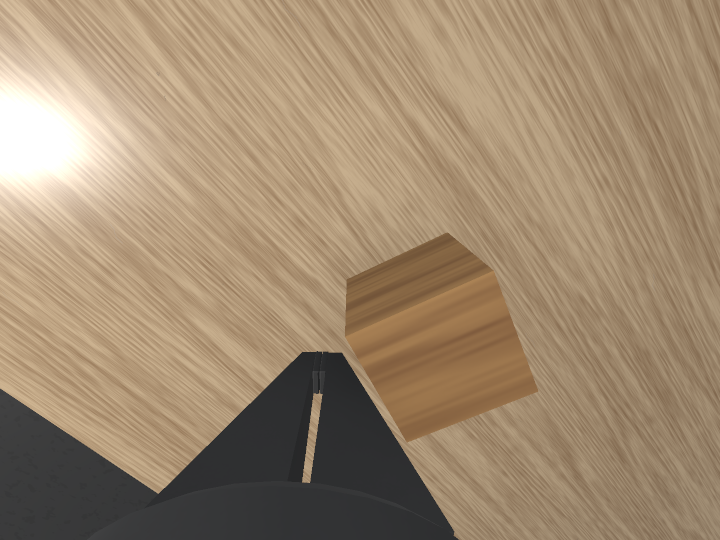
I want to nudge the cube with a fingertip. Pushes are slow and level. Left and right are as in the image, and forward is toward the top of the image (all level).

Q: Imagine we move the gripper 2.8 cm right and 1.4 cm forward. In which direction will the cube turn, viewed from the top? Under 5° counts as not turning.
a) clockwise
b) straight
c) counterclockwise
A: b
